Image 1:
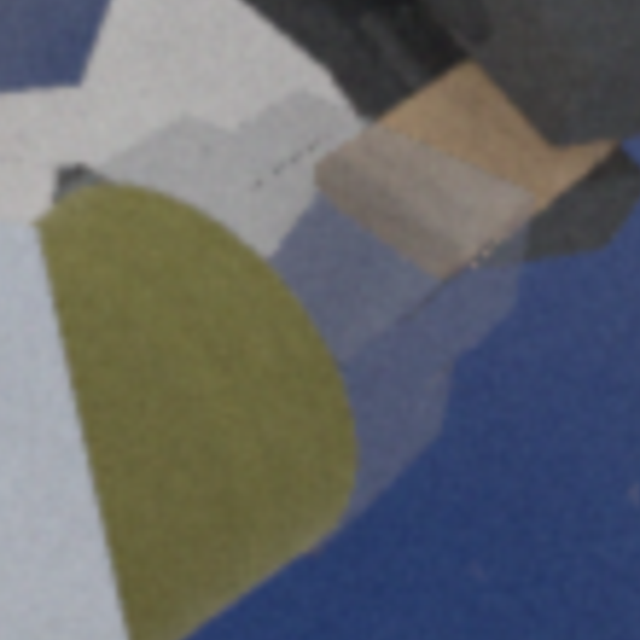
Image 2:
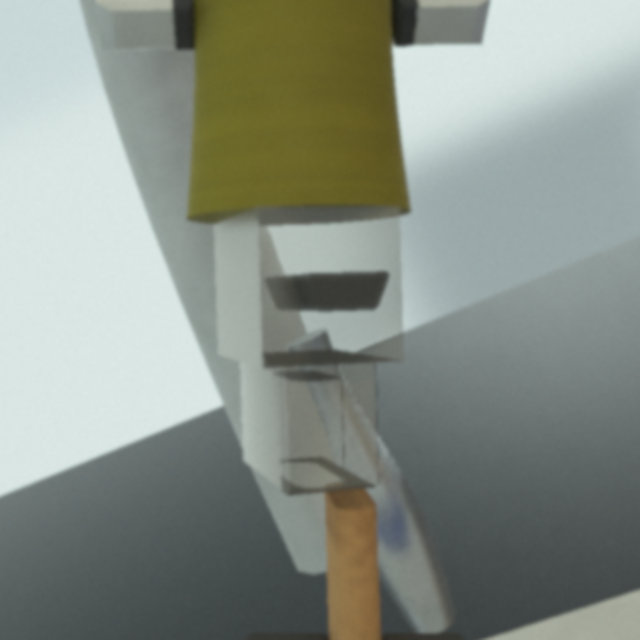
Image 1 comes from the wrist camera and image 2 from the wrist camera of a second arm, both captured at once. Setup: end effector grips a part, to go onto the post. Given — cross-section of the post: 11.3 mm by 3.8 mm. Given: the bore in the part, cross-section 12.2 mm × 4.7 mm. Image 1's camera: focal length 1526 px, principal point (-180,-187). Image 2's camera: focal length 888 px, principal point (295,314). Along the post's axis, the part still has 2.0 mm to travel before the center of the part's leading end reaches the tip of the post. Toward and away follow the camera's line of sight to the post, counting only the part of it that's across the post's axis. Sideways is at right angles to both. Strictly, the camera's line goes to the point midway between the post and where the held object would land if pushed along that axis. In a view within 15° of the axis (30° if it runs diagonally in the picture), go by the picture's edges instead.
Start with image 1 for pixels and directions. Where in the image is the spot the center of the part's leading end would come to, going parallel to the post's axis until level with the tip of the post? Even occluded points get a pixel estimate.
(417,181)

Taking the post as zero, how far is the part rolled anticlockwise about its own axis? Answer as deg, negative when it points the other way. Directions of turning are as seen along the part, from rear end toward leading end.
11.5

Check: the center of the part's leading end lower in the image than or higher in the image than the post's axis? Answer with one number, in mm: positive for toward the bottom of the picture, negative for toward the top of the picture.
-0.6

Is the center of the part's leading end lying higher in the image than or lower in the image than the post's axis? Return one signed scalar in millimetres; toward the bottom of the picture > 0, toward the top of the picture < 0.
-0.6

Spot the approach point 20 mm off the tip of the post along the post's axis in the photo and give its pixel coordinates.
(206,351)

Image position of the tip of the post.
(386,217)

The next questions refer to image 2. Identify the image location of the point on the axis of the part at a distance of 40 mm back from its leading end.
(293,42)

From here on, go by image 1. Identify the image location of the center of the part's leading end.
(401,193)

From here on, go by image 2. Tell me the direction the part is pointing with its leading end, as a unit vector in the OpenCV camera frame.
[0.03, 1.00, 0.03]

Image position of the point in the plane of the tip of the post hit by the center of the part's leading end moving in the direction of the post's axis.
(307,495)

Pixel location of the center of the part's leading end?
(306,474)

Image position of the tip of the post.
(349,495)

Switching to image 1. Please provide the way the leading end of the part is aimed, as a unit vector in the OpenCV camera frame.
[0.75, -0.23, 0.62]

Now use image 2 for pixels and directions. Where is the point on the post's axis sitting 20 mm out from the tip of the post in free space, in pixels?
(342,279)

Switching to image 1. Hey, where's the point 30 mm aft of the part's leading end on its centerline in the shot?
(105,419)

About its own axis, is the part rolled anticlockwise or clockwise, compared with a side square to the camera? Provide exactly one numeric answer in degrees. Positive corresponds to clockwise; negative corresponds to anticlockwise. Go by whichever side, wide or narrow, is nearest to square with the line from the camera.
-32.6

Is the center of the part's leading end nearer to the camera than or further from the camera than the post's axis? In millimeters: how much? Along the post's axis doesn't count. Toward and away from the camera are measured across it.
Nearer, 3.9 mm

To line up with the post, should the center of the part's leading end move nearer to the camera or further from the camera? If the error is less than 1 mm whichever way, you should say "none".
Further

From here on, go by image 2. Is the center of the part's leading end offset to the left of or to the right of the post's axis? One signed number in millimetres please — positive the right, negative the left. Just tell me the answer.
-3.9

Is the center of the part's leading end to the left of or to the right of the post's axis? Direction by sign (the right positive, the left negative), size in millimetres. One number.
-3.9
